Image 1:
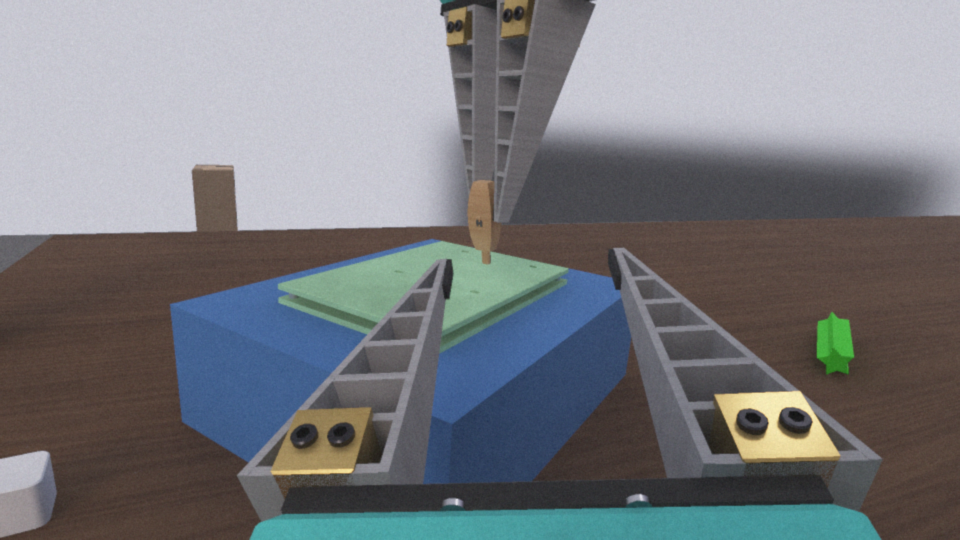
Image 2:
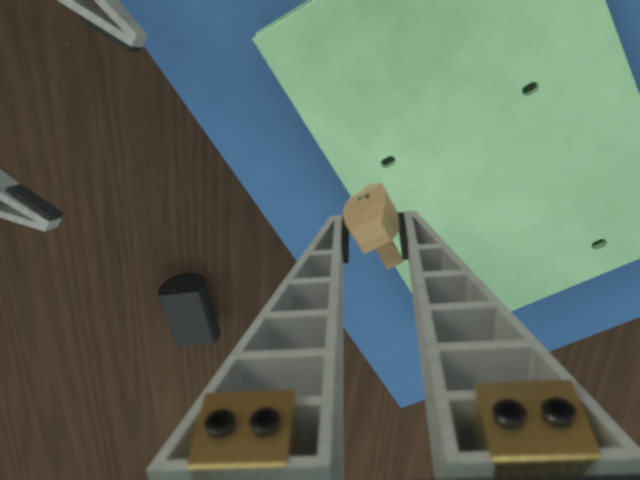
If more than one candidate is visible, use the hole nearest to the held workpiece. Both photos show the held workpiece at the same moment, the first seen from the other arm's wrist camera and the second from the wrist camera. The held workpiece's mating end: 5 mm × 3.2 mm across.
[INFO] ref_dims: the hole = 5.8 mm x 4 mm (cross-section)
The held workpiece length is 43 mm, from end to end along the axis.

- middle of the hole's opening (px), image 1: (474, 291)
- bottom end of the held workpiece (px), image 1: (486, 263)
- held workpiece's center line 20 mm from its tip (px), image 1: (485, 226)
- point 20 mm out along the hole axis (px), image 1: (477, 256)
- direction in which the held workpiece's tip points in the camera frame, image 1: [0.04, 0.94, 0.34]
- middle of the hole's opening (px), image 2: (388, 162)
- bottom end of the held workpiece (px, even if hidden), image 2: (370, 188)
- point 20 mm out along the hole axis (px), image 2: (391, 185)
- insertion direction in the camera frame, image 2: [0.05, -0.49, 0.87]
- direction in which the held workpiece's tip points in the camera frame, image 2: [0.06, -0.39, 0.92]
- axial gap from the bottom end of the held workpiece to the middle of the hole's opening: 17.8 mm
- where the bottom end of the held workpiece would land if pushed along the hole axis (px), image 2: (369, 167)
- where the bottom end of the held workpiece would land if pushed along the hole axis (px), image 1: (484, 295)
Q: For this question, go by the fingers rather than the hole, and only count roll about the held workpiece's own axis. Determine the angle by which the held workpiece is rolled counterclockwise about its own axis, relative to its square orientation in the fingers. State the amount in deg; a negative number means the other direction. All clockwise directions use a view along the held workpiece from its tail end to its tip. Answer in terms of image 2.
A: 24
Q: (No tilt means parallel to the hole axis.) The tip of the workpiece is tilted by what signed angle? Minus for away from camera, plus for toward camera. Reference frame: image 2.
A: -7°
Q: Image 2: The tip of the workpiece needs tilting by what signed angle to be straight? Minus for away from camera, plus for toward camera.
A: +7°
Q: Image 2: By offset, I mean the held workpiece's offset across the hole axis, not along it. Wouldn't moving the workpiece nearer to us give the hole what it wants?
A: Yes
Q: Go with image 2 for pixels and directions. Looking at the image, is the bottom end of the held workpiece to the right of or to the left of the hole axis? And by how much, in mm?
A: left, 7.1 mm
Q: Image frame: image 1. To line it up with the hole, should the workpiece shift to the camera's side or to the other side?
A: the other side
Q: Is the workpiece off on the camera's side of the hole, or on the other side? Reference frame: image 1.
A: the camera's side
